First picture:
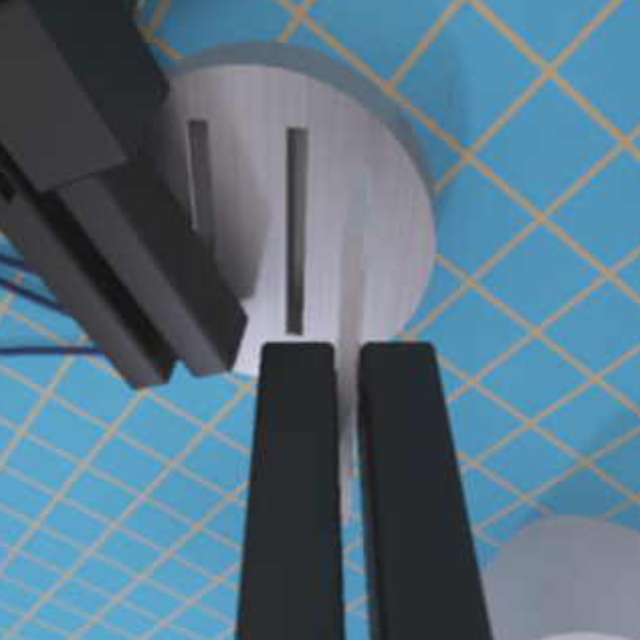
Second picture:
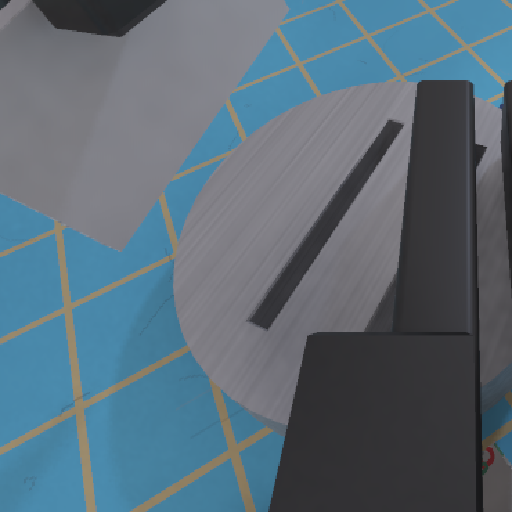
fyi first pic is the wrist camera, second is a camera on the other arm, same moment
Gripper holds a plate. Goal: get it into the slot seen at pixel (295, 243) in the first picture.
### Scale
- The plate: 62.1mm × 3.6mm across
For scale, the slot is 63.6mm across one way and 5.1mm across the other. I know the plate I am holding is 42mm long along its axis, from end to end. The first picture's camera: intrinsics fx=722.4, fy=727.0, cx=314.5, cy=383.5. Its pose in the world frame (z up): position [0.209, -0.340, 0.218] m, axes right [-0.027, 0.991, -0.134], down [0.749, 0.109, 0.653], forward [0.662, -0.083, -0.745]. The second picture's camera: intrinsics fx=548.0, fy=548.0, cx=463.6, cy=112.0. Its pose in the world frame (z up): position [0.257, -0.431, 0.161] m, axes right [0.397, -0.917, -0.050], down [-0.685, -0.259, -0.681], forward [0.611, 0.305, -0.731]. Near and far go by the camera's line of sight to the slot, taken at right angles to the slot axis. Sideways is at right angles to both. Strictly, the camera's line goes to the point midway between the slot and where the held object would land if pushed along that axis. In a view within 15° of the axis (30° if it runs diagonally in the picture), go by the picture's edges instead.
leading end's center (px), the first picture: (356, 302)
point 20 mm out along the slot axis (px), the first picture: (282, 283)
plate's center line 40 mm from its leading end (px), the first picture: (346, 390)
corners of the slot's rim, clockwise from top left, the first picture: (286, 128), (306, 129), (302, 336), (285, 334)
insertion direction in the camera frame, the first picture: [0.13, -0.65, 0.74]
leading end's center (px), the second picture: (210, 114)
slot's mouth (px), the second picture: (336, 208)
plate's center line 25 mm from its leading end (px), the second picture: (133, 36)
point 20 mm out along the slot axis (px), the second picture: (317, 159)
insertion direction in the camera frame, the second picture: [0.05, 0.68, 0.73]
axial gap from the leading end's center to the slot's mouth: 33.2 mm
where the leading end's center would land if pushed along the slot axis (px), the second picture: (260, 202)
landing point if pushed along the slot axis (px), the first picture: (367, 231)

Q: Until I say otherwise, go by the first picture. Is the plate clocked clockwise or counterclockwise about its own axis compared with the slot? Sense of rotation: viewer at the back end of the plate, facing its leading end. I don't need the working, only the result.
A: counterclockwise

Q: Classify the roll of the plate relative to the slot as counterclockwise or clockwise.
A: counterclockwise

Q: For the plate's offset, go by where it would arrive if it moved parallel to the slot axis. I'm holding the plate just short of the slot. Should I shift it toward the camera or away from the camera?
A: I should shift it away from the camera.

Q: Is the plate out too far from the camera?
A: No

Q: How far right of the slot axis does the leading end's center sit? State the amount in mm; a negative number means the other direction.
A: 18.5

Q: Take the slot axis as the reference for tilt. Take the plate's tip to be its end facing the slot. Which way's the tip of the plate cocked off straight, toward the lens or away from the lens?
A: Away

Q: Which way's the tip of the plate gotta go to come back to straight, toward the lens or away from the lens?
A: Toward
